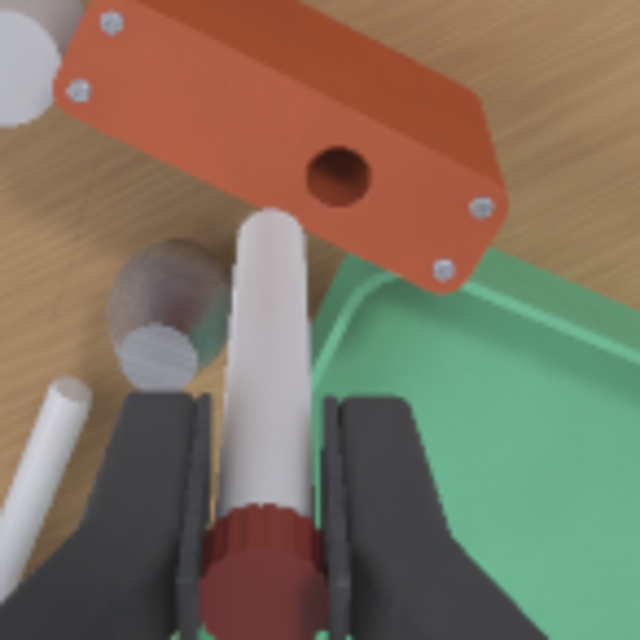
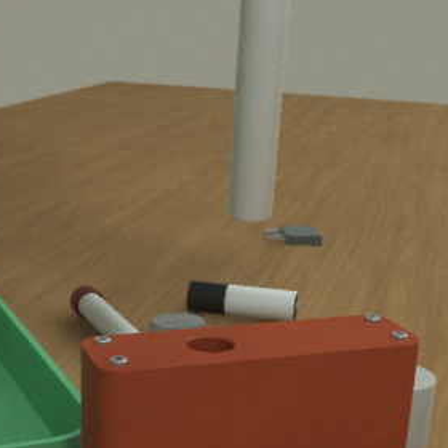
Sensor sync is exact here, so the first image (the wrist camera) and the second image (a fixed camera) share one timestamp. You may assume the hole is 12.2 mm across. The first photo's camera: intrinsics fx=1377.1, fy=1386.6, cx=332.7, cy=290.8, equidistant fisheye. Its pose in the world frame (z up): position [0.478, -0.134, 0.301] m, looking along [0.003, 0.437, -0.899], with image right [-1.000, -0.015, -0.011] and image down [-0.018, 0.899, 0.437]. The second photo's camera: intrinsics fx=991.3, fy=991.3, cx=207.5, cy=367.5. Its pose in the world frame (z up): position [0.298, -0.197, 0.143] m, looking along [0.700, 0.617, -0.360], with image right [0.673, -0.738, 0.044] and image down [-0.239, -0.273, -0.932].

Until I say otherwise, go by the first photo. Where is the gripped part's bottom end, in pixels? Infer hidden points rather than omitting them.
(271, 239)

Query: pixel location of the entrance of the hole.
(338, 179)

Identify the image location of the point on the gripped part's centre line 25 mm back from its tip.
(269, 298)

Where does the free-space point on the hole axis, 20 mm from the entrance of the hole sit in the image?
(337, 220)

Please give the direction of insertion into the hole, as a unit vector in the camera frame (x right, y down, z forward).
[0.01, -0.44, 0.90]

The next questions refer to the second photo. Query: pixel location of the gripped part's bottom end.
(249, 216)

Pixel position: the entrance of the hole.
(210, 343)

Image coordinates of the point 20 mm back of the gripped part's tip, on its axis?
(255, 137)

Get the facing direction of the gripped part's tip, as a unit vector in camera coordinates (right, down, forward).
[-0.05, 0.91, 0.42]

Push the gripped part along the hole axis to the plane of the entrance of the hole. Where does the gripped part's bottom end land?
(242, 335)

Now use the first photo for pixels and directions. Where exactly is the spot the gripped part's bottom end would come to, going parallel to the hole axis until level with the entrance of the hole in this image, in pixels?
(279, 171)

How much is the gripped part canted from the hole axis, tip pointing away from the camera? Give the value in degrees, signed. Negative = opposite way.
3

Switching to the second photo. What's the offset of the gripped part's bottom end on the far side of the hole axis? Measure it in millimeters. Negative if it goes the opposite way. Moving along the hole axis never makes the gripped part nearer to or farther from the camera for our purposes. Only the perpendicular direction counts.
7.6

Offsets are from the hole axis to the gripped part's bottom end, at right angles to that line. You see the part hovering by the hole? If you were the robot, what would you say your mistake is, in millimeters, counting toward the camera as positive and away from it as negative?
-7.6 mm
